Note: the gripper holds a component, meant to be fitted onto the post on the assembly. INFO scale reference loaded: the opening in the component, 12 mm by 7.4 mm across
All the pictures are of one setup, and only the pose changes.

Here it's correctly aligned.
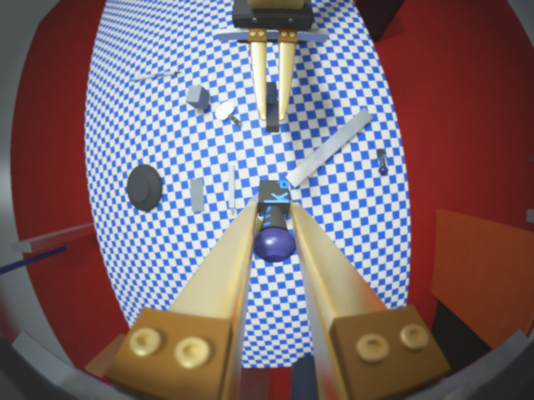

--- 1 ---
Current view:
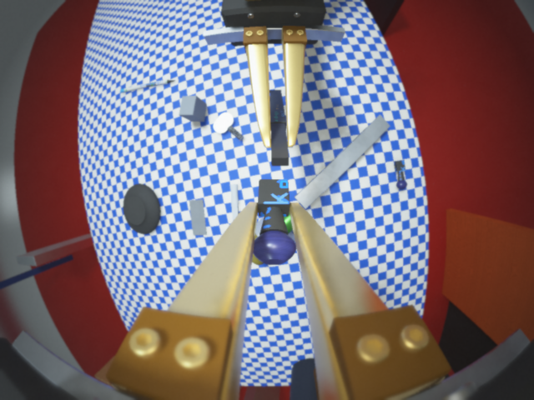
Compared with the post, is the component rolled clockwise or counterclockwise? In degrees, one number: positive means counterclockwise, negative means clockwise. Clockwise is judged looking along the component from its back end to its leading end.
-1
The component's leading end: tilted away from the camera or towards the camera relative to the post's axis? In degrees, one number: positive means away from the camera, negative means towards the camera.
-6
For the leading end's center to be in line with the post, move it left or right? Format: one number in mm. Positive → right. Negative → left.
4.4
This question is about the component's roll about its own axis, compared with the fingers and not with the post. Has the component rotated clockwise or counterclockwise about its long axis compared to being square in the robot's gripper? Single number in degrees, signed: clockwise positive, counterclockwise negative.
-1
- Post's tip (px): (280, 162)
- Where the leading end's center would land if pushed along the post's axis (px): (273, 163)

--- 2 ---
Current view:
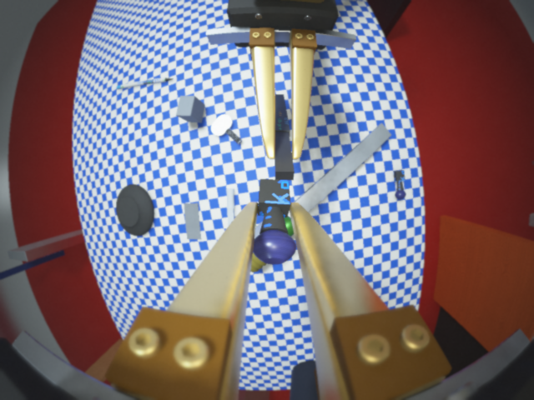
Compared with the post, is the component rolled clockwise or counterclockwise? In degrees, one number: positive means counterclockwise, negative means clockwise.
-5
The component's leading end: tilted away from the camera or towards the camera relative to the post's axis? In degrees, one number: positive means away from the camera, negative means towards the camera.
-4
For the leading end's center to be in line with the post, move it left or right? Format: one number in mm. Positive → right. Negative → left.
6.6
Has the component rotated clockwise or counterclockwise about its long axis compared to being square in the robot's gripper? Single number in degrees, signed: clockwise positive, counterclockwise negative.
5
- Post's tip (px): (284, 176)
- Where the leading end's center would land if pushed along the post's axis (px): (273, 176)

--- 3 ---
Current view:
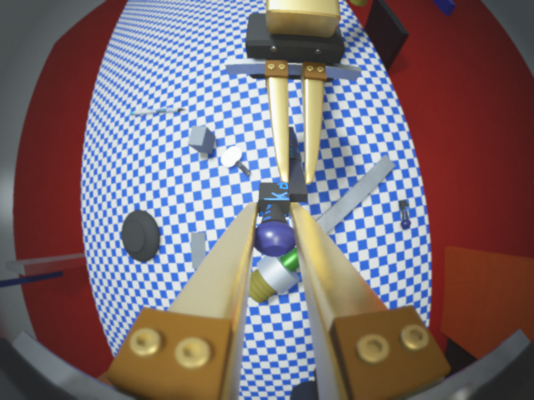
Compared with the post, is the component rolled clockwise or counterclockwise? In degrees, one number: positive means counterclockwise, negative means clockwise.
0
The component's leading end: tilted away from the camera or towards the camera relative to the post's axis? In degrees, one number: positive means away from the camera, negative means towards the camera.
0
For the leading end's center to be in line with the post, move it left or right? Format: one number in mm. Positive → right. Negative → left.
14.4
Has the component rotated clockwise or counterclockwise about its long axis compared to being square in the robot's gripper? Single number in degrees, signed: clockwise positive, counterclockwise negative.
0
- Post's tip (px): (298, 198)
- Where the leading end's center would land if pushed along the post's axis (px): (273, 186)

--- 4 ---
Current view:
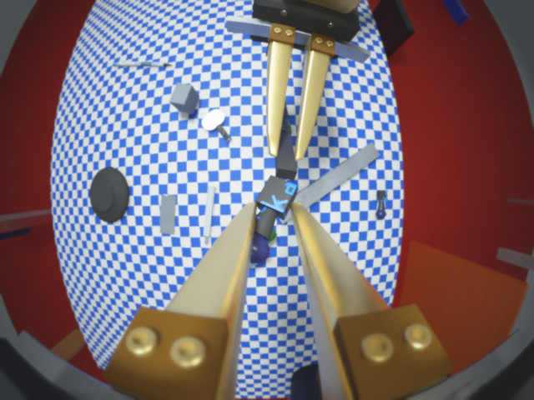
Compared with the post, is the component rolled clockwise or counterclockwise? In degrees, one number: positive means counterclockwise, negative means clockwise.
11
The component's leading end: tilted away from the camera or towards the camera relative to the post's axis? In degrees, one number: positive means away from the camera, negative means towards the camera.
-19
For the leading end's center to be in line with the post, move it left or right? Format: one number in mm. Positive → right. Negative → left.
1.7
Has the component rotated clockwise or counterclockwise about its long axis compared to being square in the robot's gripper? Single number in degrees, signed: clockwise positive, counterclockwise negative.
-5
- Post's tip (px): (286, 174)
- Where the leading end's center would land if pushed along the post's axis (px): (283, 176)
